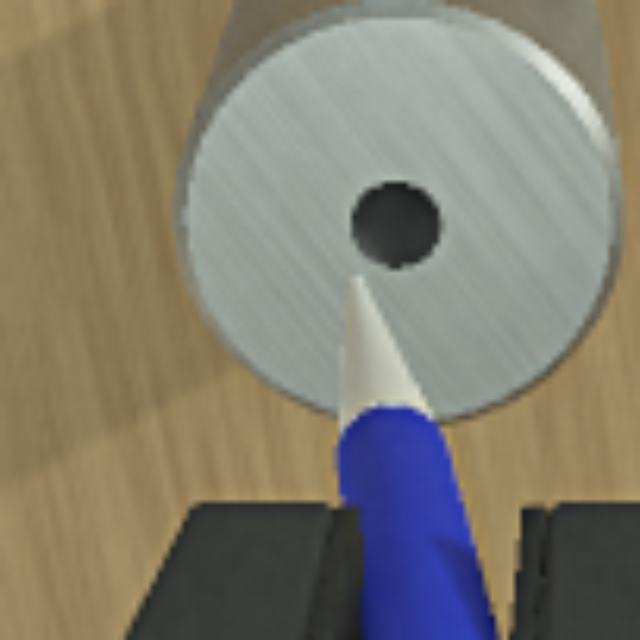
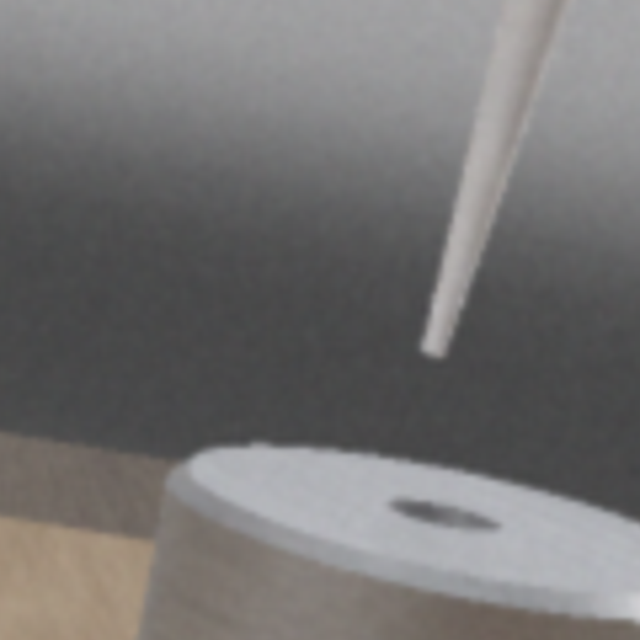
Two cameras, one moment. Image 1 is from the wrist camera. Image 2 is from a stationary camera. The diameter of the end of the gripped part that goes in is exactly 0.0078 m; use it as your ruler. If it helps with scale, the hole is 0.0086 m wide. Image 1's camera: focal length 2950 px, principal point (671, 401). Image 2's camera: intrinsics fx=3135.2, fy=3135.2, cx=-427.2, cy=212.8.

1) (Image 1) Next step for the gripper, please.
Tilt the gripped part's back end 5 degrees to the left and 6 degrees away from the viewer, pivoting on its leading end. Move the gripped part 3.0 mm to the right and 2.0 mm toward the viewer. Then slide it straight in.
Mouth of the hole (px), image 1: (395, 225)
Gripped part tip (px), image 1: (355, 284)
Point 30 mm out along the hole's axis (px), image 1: (384, 334)
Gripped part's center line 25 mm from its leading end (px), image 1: (370, 354)
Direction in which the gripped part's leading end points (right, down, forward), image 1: [-0.15, -0.27, 0.95]
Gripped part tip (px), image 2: (432, 354)
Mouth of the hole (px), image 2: (442, 515)
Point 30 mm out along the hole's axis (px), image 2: (520, 133)
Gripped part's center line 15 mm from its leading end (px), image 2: (488, 164)
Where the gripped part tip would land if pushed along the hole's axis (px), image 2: (401, 511)
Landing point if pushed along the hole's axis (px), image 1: (361, 241)
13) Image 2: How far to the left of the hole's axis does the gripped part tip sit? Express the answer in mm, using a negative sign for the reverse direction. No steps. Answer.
3.1
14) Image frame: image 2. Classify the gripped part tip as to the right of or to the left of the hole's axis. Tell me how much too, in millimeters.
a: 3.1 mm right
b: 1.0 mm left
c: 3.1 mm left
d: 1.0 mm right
c
